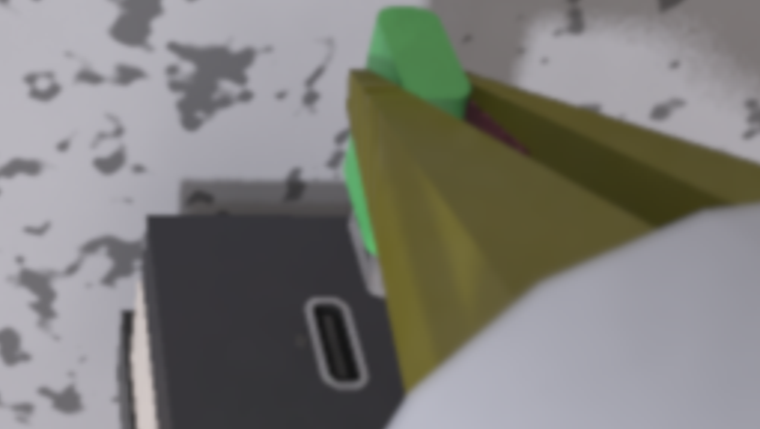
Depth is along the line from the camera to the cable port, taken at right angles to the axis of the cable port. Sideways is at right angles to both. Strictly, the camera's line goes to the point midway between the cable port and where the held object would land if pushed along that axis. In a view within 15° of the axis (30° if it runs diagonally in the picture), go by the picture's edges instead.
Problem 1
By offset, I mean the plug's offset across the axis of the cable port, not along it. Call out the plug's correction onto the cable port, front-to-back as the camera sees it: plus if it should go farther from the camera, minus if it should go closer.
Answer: -3 mm

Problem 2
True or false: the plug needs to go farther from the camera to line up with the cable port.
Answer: False

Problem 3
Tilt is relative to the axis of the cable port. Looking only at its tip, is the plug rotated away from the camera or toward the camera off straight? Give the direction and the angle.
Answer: Away from the camera, 2°

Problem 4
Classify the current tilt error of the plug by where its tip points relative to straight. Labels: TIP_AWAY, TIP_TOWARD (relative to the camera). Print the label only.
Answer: TIP_AWAY

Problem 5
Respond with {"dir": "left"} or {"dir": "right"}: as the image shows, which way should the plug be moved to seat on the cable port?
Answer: {"dir": "left"}

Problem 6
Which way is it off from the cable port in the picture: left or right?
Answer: Right

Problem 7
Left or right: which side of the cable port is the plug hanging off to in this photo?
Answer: right
